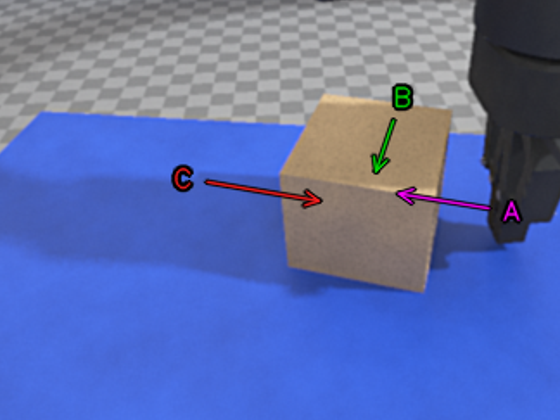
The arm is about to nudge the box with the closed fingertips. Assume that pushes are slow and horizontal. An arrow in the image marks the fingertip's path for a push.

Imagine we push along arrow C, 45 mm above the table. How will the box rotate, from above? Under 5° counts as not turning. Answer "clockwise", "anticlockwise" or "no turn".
anticlockwise
